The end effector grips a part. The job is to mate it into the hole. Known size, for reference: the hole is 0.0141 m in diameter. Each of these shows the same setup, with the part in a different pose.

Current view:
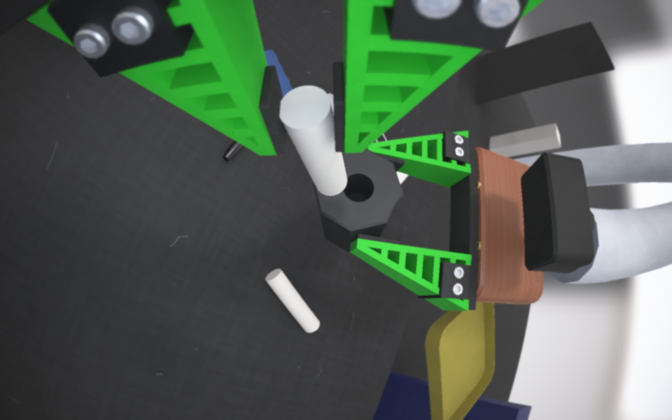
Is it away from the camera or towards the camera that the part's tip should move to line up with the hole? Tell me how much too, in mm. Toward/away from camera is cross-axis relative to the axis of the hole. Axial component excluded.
Away, 5.2 mm

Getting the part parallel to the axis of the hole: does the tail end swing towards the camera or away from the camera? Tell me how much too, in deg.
Away, 4 degrees

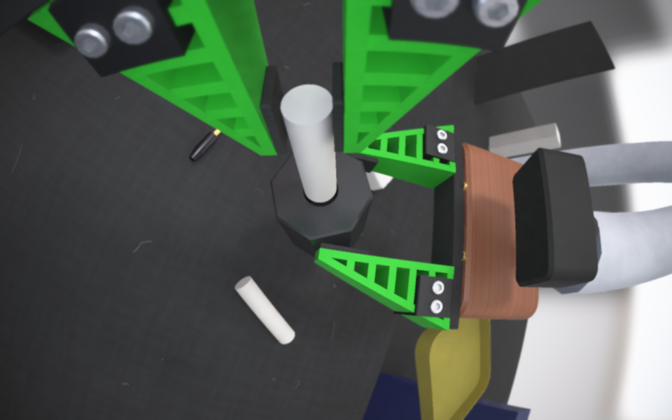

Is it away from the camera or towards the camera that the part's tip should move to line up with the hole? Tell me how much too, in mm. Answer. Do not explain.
0.0 mm

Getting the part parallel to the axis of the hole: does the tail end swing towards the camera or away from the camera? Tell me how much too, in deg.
0 degrees
